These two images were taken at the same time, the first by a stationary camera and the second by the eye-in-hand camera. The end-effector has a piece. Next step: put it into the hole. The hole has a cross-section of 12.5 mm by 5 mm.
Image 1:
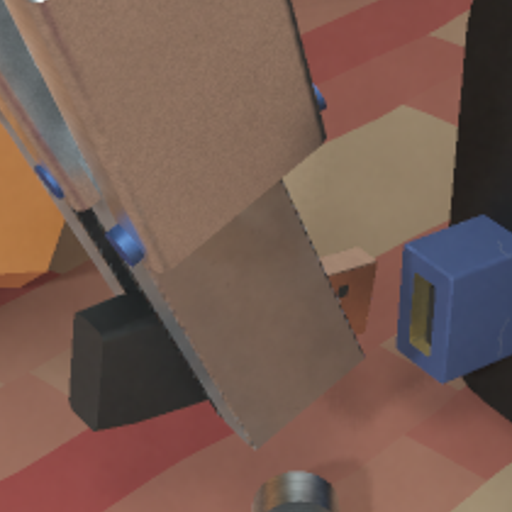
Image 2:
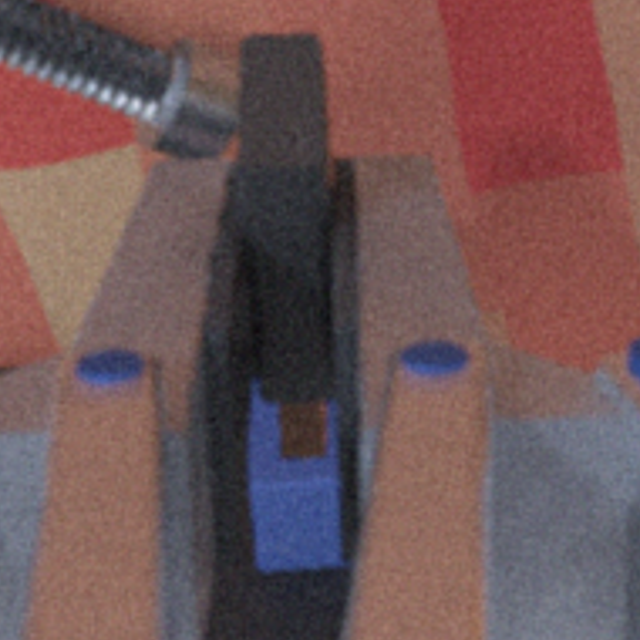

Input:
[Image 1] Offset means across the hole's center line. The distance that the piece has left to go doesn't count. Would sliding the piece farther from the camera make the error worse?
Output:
No
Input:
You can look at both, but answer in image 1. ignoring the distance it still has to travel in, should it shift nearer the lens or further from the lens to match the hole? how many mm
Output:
further from the lens, 5.1 mm
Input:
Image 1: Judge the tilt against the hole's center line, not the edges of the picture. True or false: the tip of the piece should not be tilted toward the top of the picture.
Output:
False
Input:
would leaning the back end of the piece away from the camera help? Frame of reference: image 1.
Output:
yes
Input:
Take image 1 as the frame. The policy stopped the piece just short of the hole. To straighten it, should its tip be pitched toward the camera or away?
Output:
Its tip should be pitched toward the camera.
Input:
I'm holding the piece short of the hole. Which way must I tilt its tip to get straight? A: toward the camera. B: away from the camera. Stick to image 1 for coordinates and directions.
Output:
A
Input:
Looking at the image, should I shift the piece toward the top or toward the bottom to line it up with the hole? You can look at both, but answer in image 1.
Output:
Shift it toward the bottom of the image.
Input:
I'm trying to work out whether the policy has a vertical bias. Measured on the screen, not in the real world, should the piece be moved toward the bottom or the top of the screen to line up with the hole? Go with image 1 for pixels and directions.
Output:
Bottom
